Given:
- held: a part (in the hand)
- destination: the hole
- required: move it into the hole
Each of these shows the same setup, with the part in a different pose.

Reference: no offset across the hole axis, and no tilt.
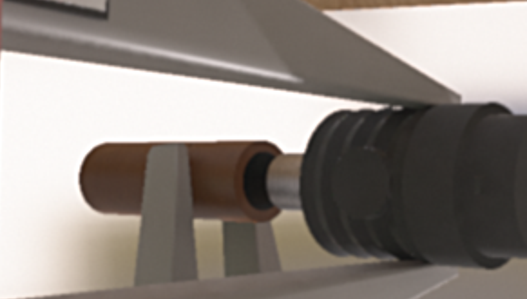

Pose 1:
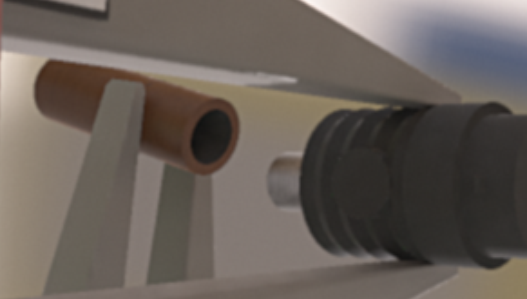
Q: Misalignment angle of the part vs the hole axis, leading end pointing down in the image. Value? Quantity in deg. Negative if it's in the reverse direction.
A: 14
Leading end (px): [285, 181]
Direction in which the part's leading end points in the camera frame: [-0.85, 0.00, 0.53]

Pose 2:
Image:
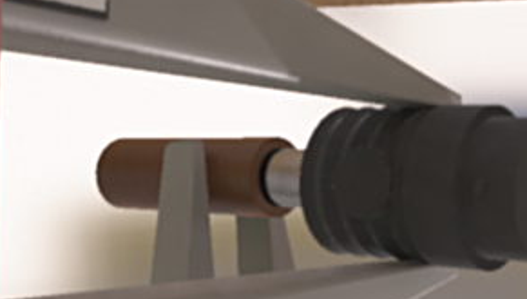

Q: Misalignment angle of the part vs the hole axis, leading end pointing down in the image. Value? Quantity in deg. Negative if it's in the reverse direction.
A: -1
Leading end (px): [285, 177]
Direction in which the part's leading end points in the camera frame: [-0.85, -0.03, 0.53]

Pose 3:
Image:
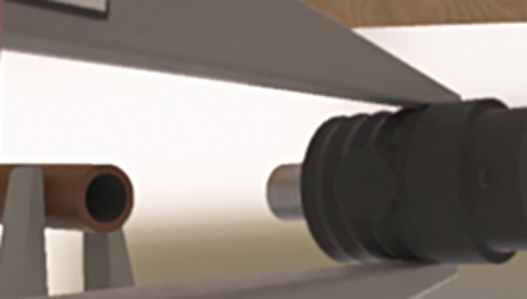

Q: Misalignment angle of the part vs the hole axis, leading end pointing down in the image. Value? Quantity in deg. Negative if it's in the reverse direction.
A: 4
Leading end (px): [283, 192]
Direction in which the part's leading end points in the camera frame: [-0.86, 0.06, 0.50]

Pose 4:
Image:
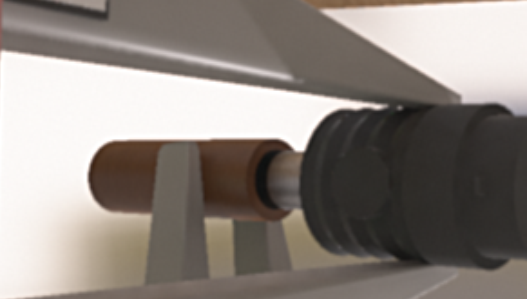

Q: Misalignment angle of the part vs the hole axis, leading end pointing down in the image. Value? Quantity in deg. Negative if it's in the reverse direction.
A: 0
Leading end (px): [285, 179]
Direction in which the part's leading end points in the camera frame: [-0.85, -0.01, 0.53]

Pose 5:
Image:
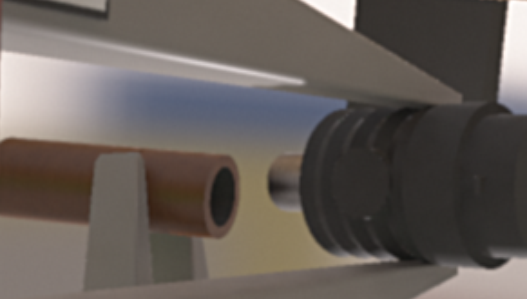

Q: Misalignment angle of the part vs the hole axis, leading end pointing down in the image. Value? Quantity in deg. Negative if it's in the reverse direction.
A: 3
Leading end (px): [285, 181]
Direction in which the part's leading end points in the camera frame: [-0.85, 0.00, 0.53]

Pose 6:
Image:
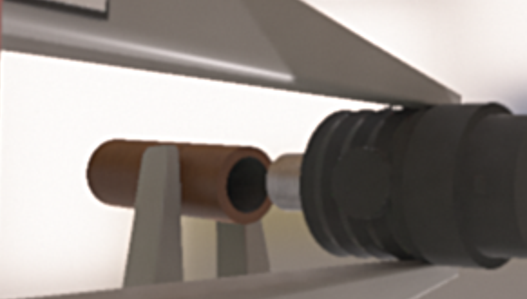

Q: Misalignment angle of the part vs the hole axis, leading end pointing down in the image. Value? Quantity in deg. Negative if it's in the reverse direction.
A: 3
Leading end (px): [285, 181]
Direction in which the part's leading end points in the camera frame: [-0.85, 0.00, 0.53]

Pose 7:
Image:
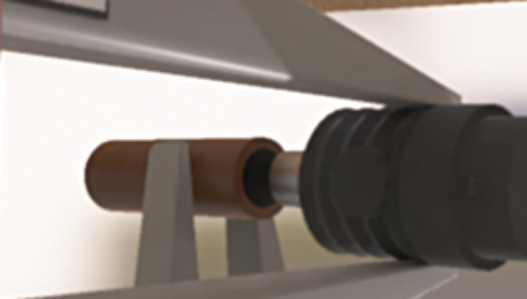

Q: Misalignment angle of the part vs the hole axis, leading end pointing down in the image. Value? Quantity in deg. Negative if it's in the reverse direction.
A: -1
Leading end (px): [288, 178]
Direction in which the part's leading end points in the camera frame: [-0.83, -0.02, 0.55]
